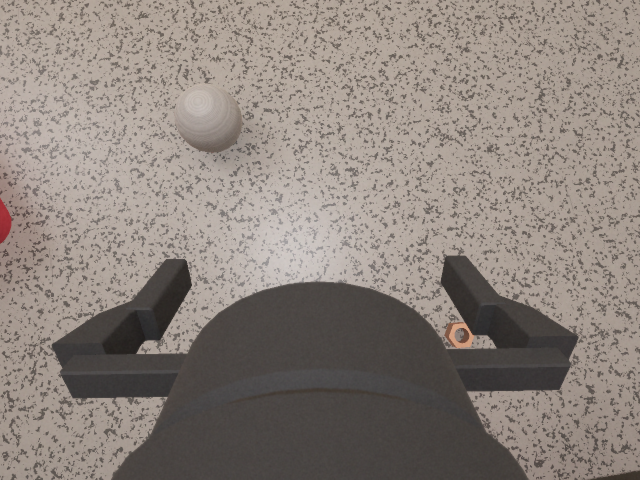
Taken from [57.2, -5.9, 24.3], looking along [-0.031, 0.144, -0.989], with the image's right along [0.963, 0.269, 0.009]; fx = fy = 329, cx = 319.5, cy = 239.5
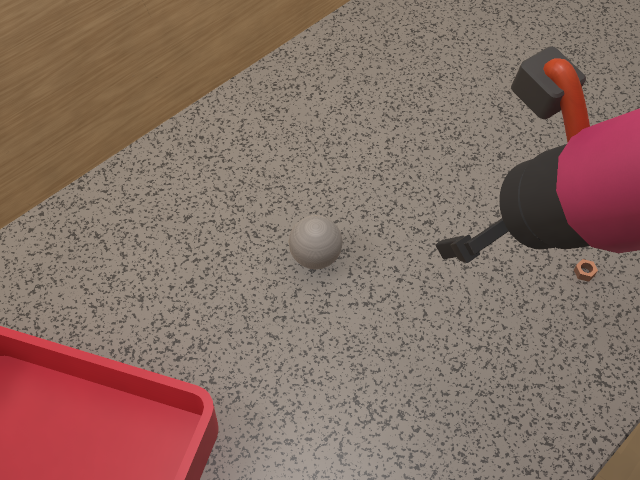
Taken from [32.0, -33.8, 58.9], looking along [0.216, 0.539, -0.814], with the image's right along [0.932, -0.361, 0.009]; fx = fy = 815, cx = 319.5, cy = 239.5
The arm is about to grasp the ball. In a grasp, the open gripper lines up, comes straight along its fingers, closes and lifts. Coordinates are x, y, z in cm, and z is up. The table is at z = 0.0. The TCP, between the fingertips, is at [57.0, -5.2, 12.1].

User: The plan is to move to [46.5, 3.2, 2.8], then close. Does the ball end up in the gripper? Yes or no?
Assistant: Yes

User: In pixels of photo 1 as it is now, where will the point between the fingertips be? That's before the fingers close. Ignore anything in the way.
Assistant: [204, 119]

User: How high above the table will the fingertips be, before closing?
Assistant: 2.8 cm

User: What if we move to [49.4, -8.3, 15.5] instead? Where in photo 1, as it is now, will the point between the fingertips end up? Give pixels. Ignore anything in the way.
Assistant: [2, 298]

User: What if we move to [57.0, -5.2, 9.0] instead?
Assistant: [316, 274]

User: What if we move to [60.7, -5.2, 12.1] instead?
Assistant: [413, 298]

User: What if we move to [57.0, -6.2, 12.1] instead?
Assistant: [309, 295]

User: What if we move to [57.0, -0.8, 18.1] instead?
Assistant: [375, 46]

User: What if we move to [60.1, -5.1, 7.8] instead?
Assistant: [376, 289]

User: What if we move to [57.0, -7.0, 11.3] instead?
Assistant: [304, 316]

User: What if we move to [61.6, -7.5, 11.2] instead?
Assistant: [414, 362]
